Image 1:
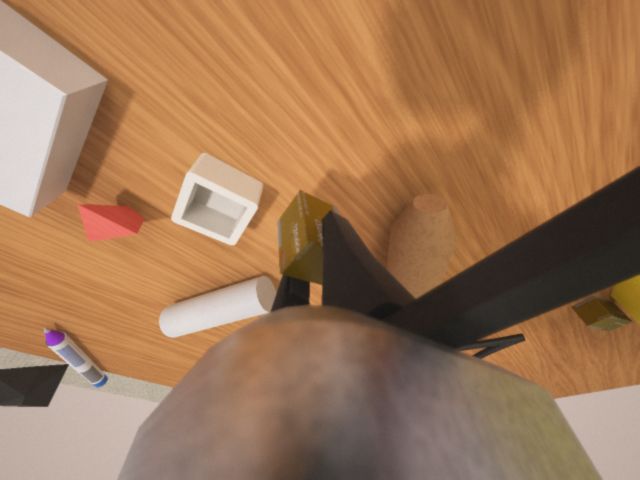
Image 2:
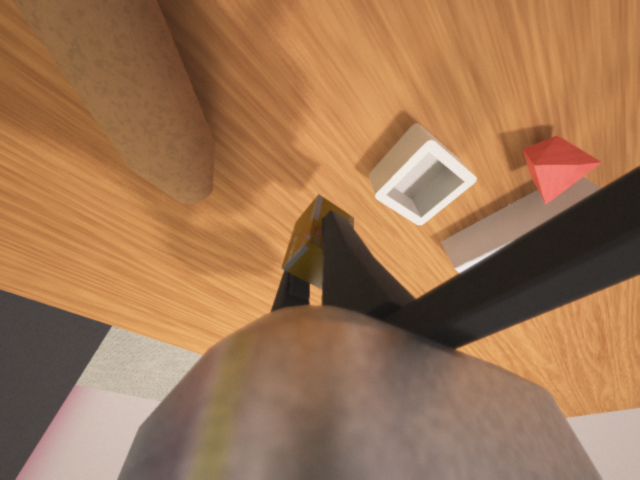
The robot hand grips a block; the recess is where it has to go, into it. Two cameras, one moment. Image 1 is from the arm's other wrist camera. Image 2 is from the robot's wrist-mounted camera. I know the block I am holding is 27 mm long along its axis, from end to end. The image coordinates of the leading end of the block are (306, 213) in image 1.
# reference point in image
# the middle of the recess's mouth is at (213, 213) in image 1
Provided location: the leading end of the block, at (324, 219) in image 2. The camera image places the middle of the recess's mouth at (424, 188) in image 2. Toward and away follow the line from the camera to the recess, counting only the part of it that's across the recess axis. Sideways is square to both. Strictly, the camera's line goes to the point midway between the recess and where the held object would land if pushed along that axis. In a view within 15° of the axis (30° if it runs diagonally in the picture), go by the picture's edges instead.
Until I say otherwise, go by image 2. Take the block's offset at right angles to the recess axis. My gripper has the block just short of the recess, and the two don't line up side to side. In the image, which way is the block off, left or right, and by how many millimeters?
Left, 43 mm

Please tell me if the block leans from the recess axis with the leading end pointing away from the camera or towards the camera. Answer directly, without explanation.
Away

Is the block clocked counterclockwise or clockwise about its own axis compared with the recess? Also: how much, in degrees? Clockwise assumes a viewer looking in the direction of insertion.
0°

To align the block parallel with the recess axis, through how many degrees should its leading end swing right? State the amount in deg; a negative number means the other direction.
-6

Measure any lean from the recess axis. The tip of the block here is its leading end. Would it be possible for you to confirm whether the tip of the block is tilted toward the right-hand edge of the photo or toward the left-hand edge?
It is tilted toward the right-hand edge.
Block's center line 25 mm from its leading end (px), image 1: (314, 261)
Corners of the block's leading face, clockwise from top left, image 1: (300, 190), (335, 207), (312, 233), (278, 220)
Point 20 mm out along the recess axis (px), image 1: (198, 244)
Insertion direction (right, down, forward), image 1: [-0.01, -0.69, 0.72]
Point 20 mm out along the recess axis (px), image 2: (442, 217)
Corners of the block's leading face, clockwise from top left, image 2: (319, 194), (352, 216), (328, 240), (297, 221)
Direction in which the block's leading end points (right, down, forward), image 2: [0.11, -0.66, 0.75]
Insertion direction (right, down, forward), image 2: [-0.01, -0.69, 0.72]
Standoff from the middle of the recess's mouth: 11 mm
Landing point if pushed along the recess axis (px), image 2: (323, 204)
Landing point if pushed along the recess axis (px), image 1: (307, 198)
